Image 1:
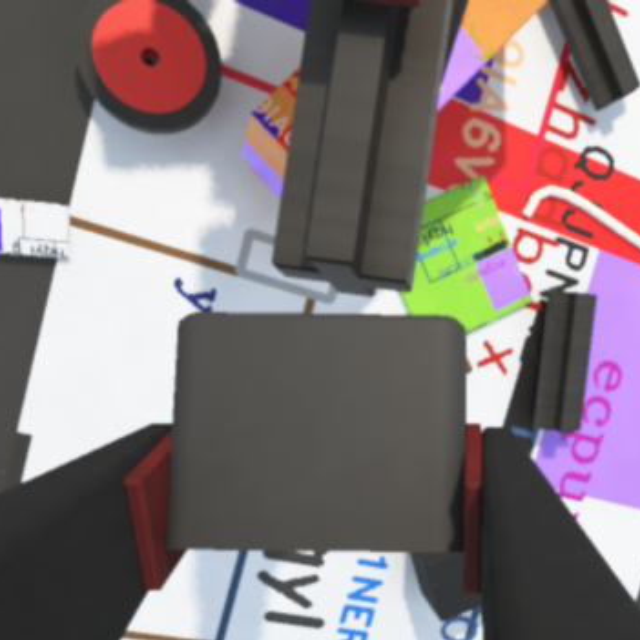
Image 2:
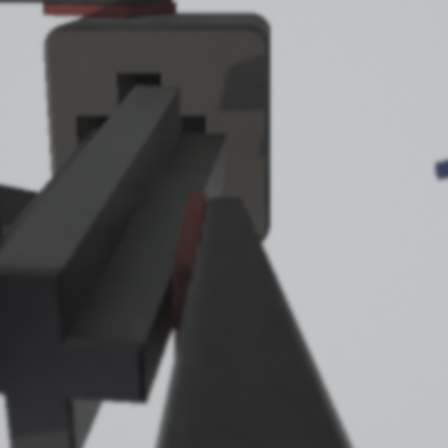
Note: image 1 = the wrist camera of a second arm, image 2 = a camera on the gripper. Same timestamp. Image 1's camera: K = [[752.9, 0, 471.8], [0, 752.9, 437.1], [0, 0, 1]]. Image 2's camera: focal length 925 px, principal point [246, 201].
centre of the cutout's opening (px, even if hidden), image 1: [335, 340]
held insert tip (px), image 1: [343, 280]
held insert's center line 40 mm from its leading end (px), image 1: [381, 15]
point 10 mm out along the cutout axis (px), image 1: [337, 271]
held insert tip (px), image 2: [160, 150]
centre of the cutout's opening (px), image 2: [141, 137]
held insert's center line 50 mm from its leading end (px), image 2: [62, 320]
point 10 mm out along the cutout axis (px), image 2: [131, 150]
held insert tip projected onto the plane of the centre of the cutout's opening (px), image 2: [168, 137]
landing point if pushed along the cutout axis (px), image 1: [340, 347]
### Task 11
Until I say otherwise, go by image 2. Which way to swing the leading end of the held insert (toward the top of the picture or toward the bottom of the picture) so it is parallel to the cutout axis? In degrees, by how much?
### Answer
down, 7°
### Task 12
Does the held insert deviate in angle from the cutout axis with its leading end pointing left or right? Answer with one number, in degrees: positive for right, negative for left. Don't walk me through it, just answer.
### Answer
+4
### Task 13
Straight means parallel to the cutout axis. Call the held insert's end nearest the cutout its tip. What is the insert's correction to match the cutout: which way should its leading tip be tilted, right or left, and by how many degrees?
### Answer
Left, 4 degrees
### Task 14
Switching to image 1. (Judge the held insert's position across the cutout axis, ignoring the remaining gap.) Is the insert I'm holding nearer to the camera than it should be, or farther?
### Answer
It's farther than it should be.
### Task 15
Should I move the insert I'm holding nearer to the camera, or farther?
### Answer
I should move it nearer.
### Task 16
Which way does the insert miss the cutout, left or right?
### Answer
right
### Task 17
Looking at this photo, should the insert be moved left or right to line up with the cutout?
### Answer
It should be moved left.
